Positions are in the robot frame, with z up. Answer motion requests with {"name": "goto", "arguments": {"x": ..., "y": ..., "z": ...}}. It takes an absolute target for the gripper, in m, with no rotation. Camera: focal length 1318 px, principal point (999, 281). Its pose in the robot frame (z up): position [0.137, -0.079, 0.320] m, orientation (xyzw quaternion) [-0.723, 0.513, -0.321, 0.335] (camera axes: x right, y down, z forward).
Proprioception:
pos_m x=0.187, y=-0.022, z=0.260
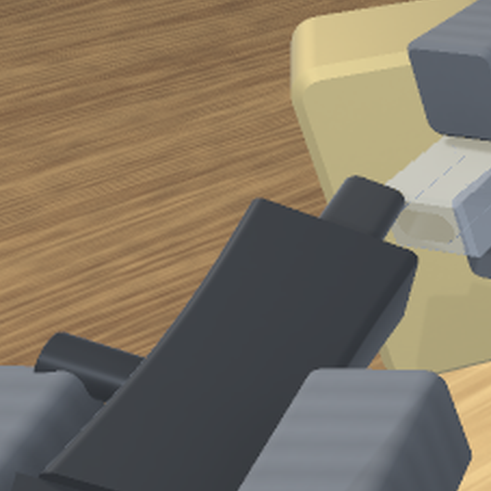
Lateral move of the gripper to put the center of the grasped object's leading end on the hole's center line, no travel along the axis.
{"name": "goto", "arguments": {"x": 0.187, "y": -0.025, "z": 0.257}}
